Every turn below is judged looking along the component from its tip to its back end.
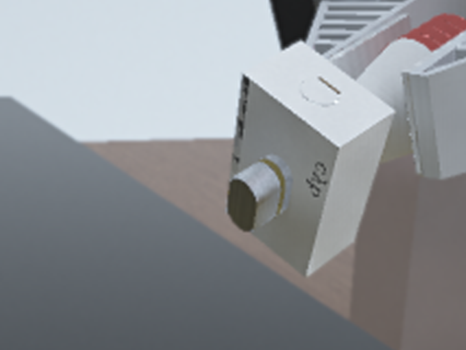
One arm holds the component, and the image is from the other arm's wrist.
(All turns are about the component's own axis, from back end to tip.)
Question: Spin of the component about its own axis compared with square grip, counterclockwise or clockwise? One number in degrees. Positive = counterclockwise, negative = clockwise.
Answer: -30
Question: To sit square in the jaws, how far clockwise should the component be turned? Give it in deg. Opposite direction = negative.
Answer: -30
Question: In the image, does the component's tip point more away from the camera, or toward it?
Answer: Toward
